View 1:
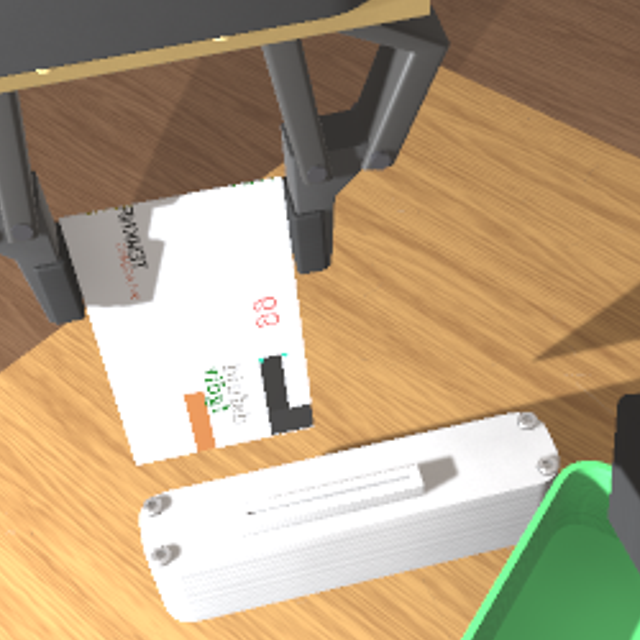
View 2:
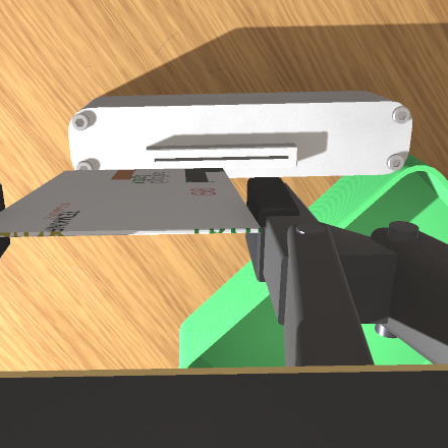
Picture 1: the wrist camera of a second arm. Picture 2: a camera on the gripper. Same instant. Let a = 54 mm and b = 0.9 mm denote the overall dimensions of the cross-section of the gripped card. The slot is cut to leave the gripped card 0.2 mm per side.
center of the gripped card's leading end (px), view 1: (225, 445)
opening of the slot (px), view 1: (329, 494)
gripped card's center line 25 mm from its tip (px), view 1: (212, 384)
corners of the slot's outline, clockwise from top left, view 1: (250, 511), (407, 475), (408, 478), (251, 514)
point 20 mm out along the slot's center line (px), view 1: (325, 458)
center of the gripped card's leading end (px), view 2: (144, 170)
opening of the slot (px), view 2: (221, 158)
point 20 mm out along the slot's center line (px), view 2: (225, 171)
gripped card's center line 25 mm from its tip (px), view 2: (138, 181)
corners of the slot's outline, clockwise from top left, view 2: (156, 158), (286, 155), (286, 158), (157, 161)
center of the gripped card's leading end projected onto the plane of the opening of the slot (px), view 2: (149, 149)
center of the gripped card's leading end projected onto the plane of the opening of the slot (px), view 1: (239, 504)

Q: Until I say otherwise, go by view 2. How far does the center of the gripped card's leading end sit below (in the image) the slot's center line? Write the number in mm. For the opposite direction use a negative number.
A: -4

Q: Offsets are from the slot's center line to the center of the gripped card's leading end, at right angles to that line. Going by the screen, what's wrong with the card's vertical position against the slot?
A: It's high

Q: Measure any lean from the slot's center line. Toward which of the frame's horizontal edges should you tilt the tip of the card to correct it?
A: Toward the top edge

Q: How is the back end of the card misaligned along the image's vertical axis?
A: Tilted up
